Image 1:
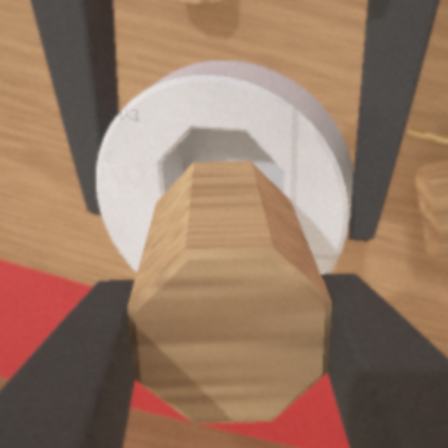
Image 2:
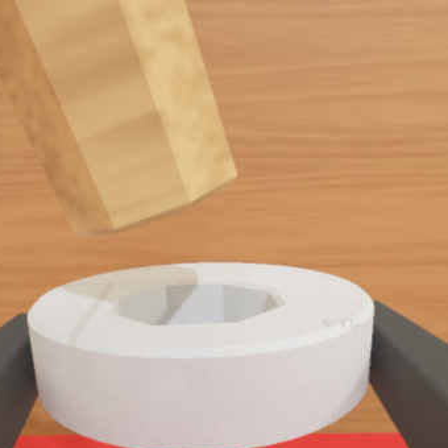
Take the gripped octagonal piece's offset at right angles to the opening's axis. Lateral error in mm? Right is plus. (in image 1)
6.4 mm
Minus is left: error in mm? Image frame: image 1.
6.4 mm
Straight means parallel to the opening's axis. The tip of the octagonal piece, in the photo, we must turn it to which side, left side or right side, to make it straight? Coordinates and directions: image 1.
right
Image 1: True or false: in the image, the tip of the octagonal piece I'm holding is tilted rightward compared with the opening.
False
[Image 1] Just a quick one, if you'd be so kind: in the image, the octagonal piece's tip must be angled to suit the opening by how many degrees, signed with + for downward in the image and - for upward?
-8°
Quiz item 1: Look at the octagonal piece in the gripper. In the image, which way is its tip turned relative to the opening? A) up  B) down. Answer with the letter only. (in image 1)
B
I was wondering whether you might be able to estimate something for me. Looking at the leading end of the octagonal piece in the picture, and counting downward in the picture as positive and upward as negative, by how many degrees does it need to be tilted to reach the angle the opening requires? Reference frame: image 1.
-8°
